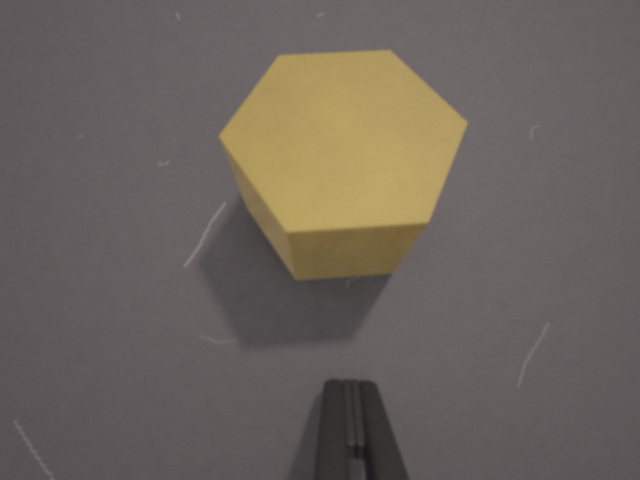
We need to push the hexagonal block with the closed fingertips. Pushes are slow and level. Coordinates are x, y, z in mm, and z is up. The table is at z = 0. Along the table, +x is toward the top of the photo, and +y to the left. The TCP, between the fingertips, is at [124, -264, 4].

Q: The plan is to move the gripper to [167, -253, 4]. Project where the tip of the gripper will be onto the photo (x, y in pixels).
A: [313, 251]

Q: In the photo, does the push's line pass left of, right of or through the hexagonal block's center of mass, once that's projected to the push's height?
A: Left of it

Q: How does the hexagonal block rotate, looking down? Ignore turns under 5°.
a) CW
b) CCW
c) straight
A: a
